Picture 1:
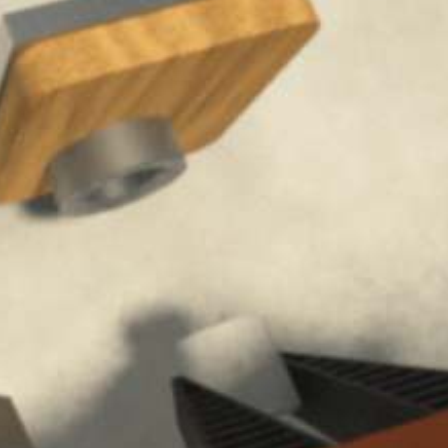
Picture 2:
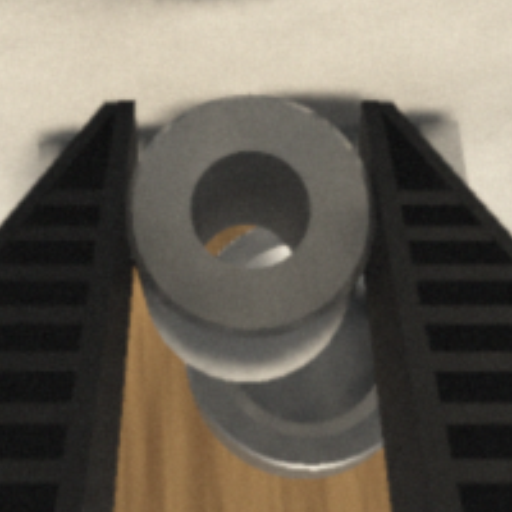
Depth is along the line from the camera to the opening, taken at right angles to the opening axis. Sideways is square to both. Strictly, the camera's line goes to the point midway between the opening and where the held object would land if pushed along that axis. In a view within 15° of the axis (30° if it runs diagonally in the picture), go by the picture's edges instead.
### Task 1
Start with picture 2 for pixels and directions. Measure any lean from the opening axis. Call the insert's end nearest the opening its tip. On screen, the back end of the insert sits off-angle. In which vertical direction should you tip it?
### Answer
Up
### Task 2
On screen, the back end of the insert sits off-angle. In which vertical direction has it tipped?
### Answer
Down
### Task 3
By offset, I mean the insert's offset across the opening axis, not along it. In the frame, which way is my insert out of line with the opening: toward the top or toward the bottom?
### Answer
bottom
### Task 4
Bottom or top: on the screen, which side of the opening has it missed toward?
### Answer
bottom
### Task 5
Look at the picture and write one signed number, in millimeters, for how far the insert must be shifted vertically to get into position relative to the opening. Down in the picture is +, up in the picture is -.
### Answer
-2.6 mm
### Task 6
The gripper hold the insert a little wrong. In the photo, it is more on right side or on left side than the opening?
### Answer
Left side
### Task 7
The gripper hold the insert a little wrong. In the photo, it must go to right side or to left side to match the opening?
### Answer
Right side
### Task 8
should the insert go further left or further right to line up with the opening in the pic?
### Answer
further right
